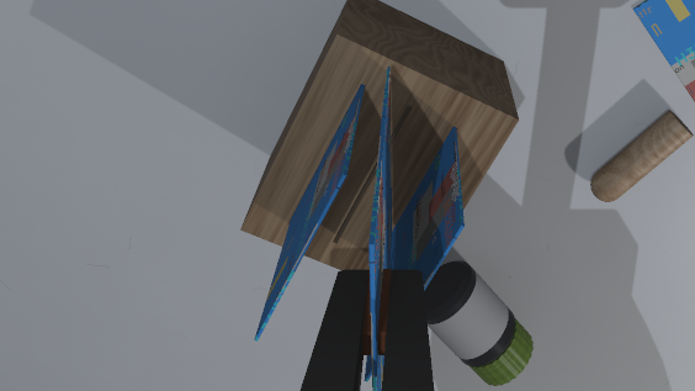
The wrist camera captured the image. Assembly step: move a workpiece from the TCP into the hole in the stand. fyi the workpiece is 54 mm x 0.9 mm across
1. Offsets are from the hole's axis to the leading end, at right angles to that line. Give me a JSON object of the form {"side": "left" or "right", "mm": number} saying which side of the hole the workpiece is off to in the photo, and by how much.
{"side": "right", "mm": 4.7}

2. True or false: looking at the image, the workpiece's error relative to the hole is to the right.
True

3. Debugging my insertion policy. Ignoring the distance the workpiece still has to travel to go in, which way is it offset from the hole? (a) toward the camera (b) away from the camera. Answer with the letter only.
a

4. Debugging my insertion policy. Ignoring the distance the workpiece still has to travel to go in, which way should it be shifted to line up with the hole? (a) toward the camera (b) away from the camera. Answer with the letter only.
b

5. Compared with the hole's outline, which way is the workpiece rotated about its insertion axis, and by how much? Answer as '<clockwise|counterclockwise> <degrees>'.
counterclockwise 27

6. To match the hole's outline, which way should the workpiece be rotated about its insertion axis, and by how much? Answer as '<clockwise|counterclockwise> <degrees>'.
clockwise 27

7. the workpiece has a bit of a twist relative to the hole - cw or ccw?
ccw
